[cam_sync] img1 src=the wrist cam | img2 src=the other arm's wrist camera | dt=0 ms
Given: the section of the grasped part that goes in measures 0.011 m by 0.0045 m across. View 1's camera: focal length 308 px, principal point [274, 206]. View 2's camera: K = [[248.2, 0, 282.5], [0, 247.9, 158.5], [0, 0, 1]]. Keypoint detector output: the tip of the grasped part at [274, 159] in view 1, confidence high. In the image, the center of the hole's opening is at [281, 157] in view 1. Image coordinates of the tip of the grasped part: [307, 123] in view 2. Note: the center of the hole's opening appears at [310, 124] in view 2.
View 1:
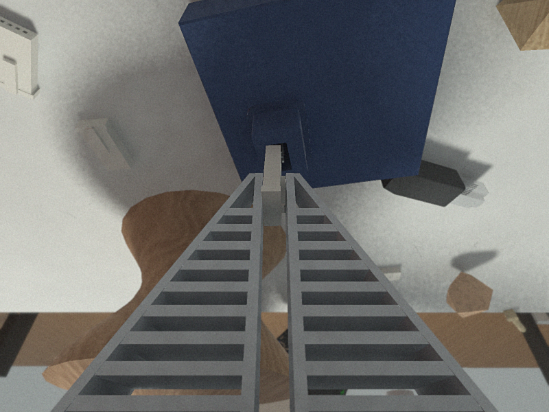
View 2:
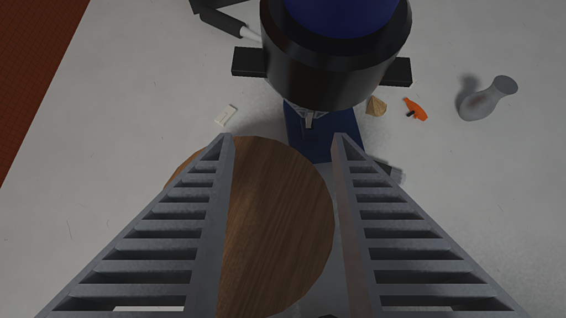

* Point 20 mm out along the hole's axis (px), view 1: [281, 205]
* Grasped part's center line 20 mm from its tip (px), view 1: [272, 200]
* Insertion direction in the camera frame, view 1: [0.01, -0.77, 0.64]
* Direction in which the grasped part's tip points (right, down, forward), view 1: [0.03, -0.67, 0.74]
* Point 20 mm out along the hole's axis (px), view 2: [312, 112]
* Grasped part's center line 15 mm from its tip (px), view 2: [309, 113]
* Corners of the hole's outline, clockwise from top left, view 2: [306, 119], [311, 118], [314, 129], [308, 129]
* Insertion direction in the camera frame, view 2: [-0.01, 0.37, 0.93]
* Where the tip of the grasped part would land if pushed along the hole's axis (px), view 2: [307, 124]
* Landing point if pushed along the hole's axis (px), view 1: [274, 157]
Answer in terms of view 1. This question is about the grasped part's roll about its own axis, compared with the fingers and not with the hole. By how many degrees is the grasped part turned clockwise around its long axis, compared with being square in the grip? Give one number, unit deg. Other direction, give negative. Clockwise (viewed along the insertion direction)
-2
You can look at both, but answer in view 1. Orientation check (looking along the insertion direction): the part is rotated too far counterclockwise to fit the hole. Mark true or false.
False
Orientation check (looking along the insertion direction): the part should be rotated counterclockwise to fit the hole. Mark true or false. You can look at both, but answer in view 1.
True
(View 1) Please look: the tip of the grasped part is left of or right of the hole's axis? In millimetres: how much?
Left, 2 mm
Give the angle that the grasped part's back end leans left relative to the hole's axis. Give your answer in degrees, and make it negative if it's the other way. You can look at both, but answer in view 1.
+1
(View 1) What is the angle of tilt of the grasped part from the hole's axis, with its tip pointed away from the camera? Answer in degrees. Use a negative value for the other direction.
+8
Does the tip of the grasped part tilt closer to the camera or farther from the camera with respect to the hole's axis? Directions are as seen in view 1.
Farther
